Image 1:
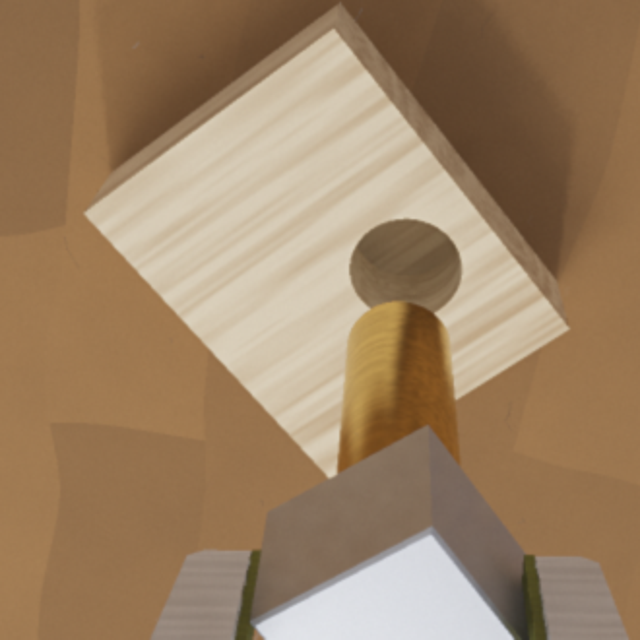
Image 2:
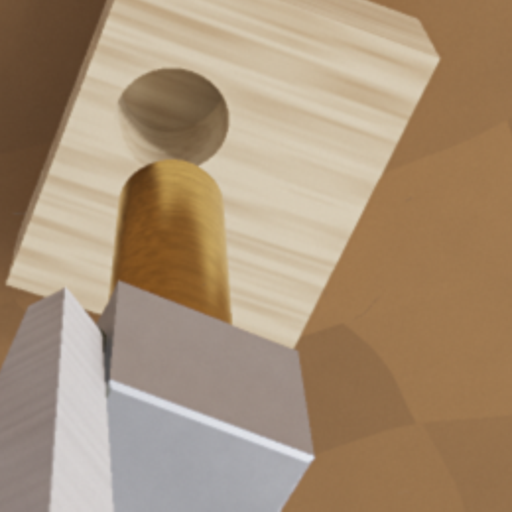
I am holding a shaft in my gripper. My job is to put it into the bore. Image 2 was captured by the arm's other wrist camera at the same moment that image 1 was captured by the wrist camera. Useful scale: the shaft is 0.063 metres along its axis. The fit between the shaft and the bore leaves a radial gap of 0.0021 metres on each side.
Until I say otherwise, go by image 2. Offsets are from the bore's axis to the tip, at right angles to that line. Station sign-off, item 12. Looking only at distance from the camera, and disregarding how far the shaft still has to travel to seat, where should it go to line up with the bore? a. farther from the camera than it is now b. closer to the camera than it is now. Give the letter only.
b

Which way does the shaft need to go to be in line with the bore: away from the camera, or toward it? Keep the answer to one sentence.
It needs to go toward the camera.
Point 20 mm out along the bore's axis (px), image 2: (170,174)
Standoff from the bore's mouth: 28.6 mm
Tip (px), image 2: (171,206)
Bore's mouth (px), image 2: (171,120)

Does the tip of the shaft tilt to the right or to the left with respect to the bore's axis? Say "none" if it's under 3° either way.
none
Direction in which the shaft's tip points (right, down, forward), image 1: [-0.01, -0.38, 0.93]
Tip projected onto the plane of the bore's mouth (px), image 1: (400,267)
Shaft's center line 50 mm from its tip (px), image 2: (167,420)
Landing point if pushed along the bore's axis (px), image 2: (172,126)
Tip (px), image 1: (398,347)
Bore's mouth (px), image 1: (405,270)
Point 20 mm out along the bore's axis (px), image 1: (405,324)

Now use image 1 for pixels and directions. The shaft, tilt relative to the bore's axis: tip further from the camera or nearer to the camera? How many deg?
0°
